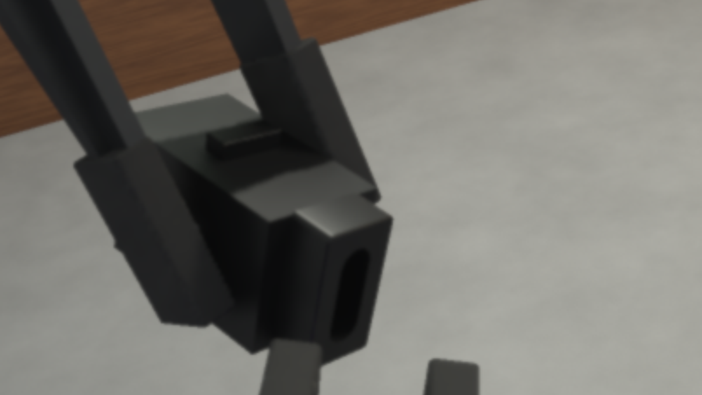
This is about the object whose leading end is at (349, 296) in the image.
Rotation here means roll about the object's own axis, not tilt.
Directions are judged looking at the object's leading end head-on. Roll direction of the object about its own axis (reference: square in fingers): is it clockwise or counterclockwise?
Clockwise
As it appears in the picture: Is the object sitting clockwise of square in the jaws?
Yes
